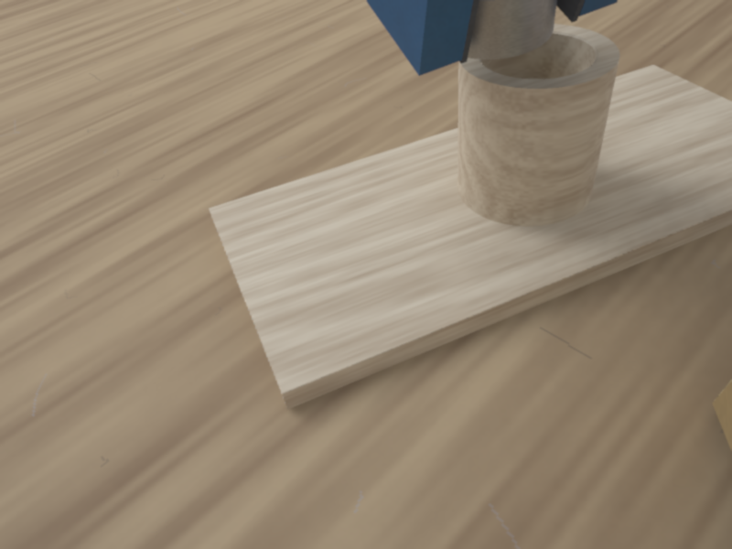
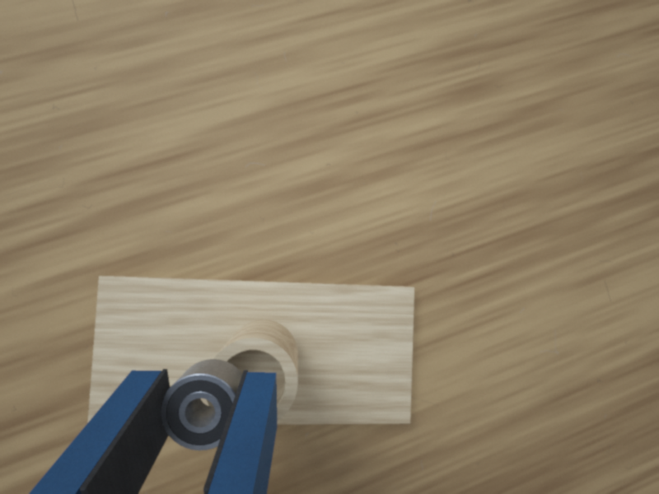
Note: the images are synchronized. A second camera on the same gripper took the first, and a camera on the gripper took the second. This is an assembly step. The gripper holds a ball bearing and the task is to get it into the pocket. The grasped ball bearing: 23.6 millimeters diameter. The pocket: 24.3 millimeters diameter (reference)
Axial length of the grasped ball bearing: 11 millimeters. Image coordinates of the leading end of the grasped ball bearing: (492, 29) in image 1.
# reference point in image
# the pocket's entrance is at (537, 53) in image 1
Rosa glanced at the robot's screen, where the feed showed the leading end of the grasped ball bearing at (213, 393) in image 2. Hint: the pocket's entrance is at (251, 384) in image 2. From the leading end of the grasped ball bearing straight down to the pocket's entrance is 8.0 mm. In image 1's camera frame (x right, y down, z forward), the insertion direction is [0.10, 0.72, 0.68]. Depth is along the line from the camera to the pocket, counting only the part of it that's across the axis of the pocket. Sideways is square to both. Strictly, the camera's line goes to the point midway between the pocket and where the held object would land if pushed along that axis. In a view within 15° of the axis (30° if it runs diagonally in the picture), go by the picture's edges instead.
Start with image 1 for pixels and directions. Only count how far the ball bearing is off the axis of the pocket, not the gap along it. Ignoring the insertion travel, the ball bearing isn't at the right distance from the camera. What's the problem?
It's too close to the camera.
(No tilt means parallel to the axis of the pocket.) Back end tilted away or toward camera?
toward
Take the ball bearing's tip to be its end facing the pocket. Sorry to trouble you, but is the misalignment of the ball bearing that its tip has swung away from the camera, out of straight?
Yes
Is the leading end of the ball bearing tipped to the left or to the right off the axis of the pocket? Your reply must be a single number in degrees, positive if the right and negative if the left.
0
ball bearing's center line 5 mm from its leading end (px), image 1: (493, 4)
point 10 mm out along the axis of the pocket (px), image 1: (541, 4)
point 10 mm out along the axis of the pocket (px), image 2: (247, 396)
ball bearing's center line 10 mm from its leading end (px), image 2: (201, 410)
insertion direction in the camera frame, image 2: [-0.10, 0.04, 0.99]
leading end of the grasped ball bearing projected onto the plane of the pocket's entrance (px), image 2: (219, 384)
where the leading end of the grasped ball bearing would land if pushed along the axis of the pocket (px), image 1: (490, 67)
